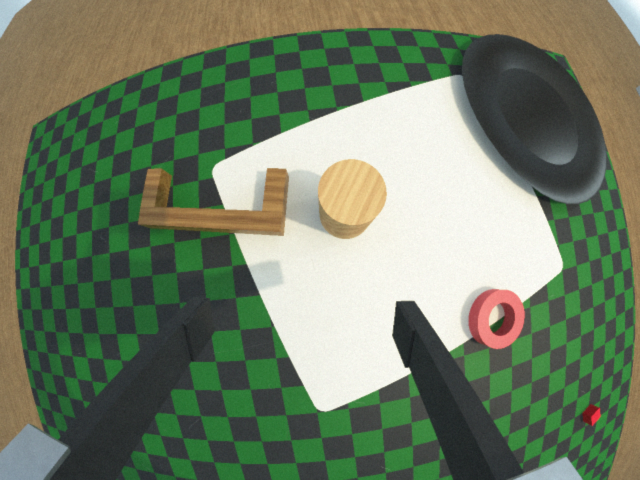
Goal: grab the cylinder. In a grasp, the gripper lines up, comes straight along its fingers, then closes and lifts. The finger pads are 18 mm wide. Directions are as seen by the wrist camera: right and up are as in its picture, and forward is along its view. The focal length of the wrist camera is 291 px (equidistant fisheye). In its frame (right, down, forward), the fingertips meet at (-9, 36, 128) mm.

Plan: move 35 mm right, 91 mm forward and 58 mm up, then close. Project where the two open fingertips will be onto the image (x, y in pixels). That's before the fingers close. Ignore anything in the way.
(299, 210) and (408, 211)

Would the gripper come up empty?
No.

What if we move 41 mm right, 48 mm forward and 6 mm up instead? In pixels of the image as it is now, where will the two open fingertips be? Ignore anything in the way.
(303, 288) and (436, 287)

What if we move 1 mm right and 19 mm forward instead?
(226, 306) and (387, 308)
